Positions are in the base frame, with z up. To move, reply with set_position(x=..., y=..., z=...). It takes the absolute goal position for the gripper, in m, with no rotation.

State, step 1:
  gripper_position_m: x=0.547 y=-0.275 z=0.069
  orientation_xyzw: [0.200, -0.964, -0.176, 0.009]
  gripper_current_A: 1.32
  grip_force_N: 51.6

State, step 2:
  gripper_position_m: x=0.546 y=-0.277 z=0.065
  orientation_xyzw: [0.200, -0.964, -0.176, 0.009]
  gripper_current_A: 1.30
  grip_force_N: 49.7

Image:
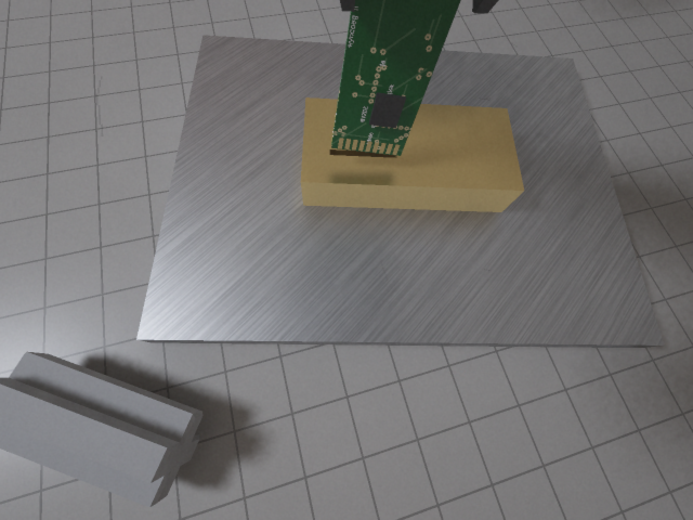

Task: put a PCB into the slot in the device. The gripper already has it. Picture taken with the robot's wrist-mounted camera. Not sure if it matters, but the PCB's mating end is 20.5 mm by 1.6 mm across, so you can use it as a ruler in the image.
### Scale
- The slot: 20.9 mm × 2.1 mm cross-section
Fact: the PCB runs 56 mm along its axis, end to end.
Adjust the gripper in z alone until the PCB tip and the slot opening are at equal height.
set_position(x=0.546, y=-0.277, z=0.059)
